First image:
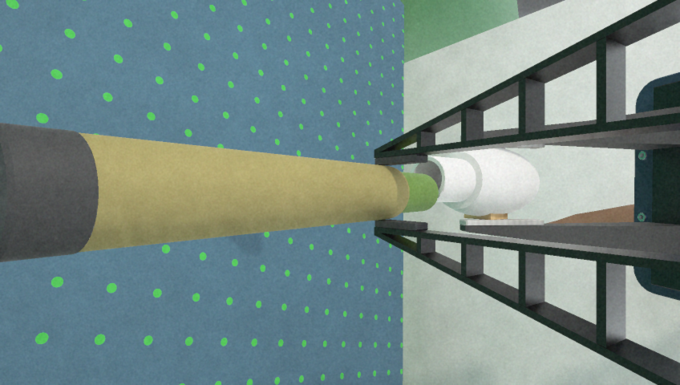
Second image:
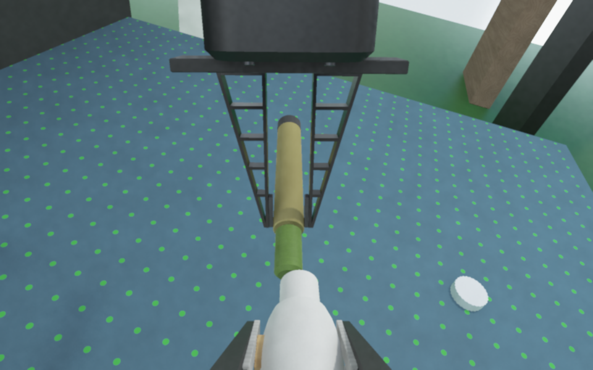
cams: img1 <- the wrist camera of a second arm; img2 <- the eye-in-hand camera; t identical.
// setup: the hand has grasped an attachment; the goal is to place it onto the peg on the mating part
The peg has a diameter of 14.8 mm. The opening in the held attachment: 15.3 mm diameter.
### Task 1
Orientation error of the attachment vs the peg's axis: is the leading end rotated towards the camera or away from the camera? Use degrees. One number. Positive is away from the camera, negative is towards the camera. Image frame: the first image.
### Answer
16
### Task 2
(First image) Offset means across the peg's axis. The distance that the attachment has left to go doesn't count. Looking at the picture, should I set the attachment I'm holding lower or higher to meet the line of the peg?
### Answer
lower
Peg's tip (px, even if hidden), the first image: (422, 192)
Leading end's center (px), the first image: (426, 179)
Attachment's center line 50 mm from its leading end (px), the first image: (494, 181)
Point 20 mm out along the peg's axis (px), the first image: (441, 192)
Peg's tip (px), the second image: (288, 275)
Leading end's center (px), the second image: (299, 284)
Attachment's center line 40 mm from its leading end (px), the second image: (300, 356)
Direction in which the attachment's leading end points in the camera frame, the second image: [0.00, -0.45, 0.89]
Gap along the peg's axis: 4.5 mm
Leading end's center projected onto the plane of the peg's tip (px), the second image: (299, 276)
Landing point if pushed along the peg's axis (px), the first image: (422, 178)
